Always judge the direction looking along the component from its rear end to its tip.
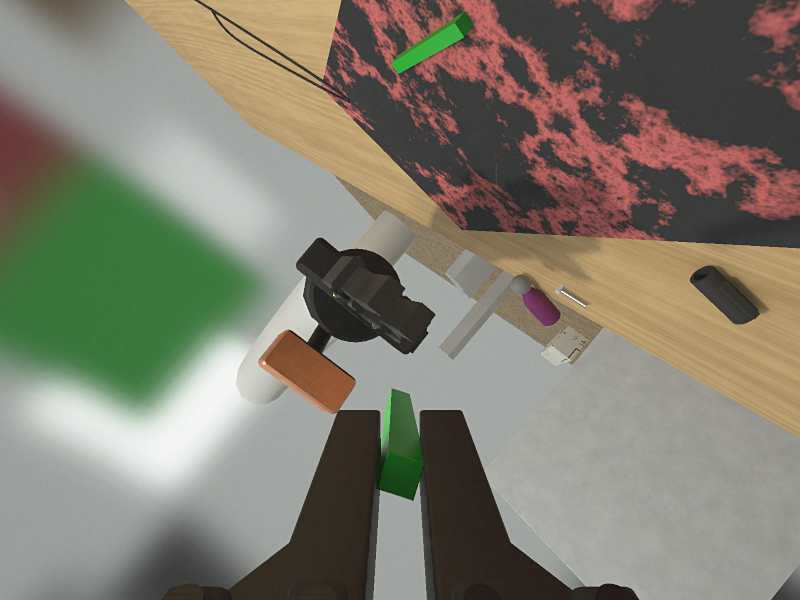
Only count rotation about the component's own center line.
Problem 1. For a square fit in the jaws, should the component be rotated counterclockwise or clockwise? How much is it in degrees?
Counterclockwise, 18°
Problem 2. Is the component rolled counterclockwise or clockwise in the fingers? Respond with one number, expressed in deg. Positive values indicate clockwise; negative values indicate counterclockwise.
18
